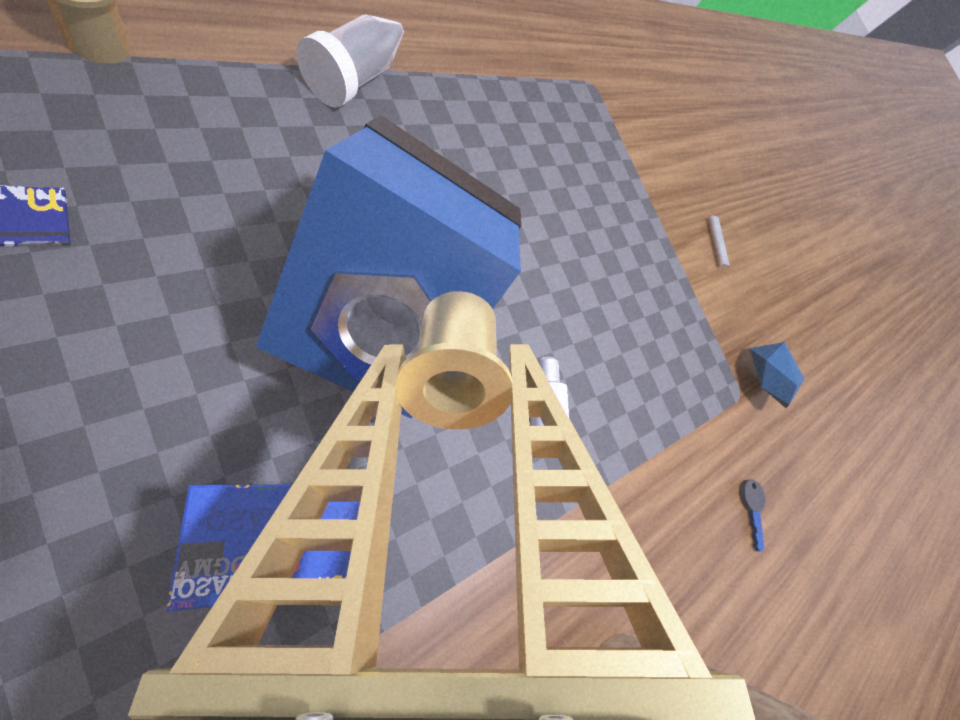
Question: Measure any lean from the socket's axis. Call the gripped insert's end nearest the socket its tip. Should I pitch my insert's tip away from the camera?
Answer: Yes.

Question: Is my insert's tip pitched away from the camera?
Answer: No.

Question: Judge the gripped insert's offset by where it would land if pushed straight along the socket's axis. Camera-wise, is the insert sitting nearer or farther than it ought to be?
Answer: nearer

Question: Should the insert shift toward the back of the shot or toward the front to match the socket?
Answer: Toward the back

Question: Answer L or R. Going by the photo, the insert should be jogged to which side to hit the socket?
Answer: L

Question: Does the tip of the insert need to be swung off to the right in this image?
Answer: Yes.

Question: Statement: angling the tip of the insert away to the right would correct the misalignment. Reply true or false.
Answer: true
